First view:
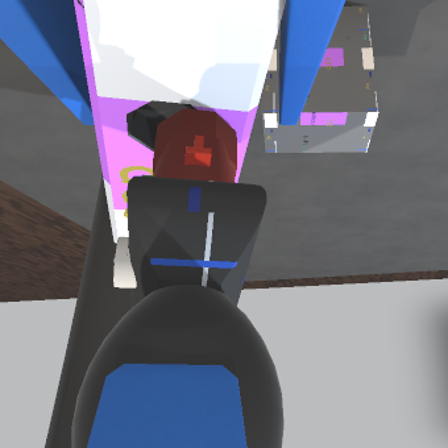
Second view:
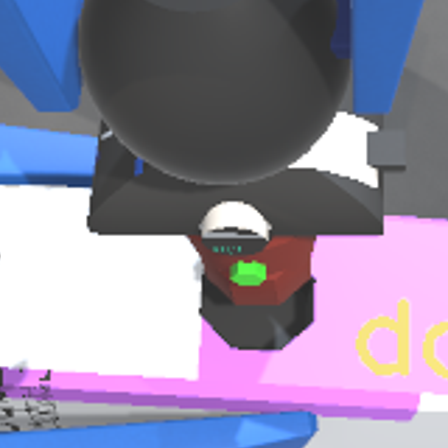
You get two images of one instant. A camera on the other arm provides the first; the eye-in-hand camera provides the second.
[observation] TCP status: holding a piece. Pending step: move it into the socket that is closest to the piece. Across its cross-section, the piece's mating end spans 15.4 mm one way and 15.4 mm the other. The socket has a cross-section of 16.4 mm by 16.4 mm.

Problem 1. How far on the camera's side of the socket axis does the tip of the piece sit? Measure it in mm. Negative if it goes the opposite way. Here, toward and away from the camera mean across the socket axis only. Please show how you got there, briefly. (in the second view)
The second view: tip at (260, 260), socket at (258, 296)
The first view: tip at (196, 137), socket at (170, 129)
Let g be the gap along the axis, d the offset away from the second view's camera, and s the offset to the right in the second view
s ≈ -0.9 mm
In the second view it looks 5.3 mm out along the axis: 0.39 g + 0.92 d + 0.01 s = 5.3
In the first view it looks 1.0 mm out along the axis: 0.81 g + 0.07 d + 0.59 s = 1.0
Solving: g = 1.4 mm, d = 5.2 mm
Final answer: -5.2
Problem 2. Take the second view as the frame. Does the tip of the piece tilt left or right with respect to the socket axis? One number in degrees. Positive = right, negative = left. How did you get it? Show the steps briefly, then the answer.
Tip at (260, 260)
50 mm back along its center line: (220, 66)
If it were straight, that would be at (301, 73)
The difference has a component of 80.6 px left
At about 9.23 px/mm, that's 80.6 / 9.23 = 8.7 mm
Its rear end leans asin(8.7 / 50) = 10° that way, so its tip points right
Final answer: 10
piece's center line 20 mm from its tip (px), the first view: (192, 217)
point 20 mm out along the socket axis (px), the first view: (161, 218)
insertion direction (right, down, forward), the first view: [-0.01, -0.85, 0.53]
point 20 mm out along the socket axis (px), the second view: (271, 239)
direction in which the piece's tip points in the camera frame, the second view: [0.00, 0.45, 0.89]
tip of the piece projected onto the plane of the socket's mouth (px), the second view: (259, 264)
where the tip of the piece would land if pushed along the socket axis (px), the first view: (196, 131)
